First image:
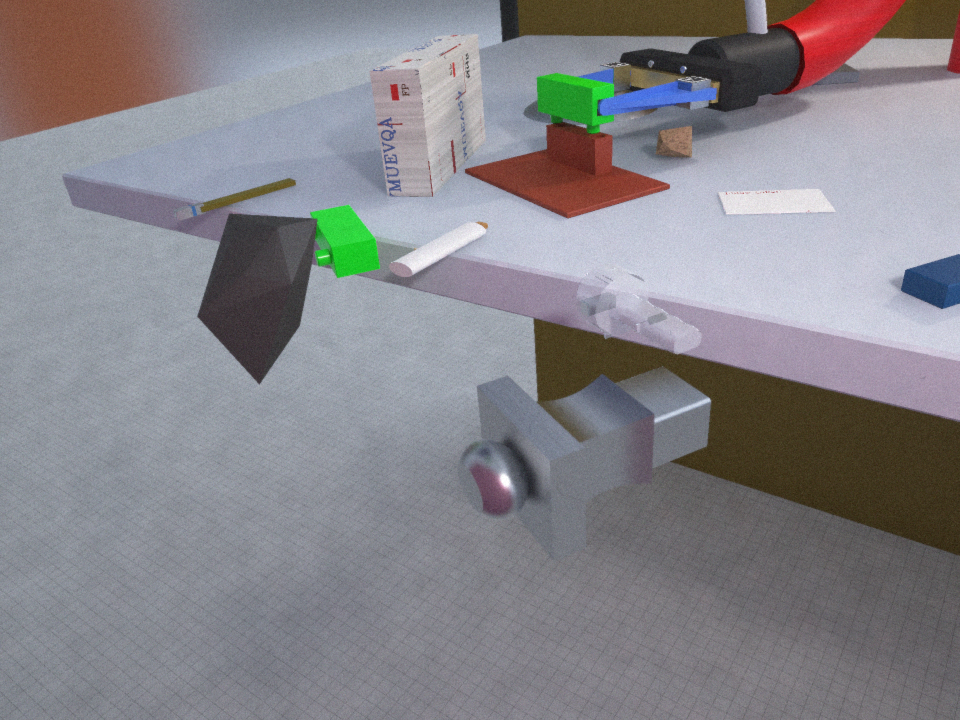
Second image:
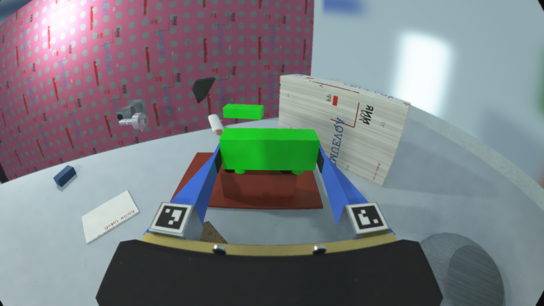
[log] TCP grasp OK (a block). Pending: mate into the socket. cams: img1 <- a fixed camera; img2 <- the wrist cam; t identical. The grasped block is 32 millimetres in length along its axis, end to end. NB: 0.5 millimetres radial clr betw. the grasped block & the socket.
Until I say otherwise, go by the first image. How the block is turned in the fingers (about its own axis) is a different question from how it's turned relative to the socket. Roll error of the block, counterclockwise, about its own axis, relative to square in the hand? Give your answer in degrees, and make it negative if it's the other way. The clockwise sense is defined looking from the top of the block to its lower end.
0
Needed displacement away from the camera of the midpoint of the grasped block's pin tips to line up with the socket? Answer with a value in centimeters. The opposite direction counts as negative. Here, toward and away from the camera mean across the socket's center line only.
-0.8
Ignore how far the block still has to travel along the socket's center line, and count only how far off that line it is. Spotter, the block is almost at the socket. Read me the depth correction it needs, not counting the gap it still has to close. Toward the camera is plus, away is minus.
+8 mm
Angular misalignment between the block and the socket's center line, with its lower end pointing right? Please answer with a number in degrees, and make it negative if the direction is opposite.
0
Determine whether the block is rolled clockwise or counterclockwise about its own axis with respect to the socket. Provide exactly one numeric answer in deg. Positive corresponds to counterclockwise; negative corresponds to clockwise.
0
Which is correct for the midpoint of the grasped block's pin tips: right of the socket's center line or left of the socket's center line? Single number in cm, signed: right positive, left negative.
-0.2
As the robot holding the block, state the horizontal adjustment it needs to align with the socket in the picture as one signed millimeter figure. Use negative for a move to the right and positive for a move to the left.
-2 mm
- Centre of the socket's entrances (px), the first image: (578, 130)
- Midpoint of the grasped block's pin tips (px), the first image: (574, 127)
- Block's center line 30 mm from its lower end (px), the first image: (573, 82)
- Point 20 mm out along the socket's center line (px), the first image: (577, 100)
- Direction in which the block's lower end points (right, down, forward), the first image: [0.08, 0.86, 0.50]
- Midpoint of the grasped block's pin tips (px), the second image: (268, 171)
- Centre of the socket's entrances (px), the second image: (258, 169)
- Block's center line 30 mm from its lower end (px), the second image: (269, 135)
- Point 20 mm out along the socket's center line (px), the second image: (258, 146)
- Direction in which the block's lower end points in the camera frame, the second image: [-0.02, 0.86, 0.51]
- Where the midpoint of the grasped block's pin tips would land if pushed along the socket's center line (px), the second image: (268, 171)
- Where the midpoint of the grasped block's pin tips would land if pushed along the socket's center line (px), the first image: (574, 127)
